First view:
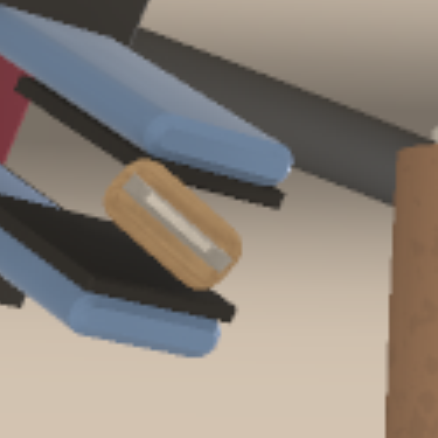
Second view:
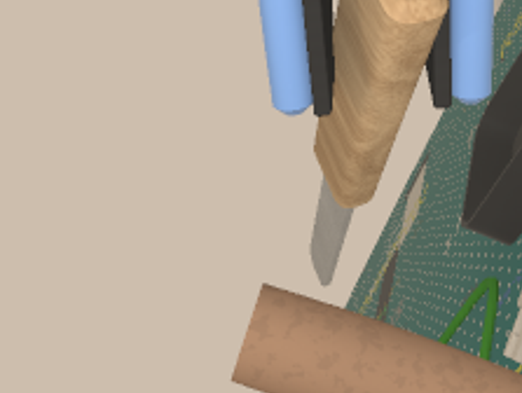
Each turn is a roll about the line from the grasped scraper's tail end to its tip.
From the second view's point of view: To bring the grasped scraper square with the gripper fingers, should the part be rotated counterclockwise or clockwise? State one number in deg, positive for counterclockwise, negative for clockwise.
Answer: -20.1

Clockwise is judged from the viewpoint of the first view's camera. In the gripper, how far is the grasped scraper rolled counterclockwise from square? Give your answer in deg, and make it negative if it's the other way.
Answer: -20.1

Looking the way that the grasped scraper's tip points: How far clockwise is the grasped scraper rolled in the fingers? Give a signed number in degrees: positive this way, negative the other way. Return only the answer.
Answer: -20.1

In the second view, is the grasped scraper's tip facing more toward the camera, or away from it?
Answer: away
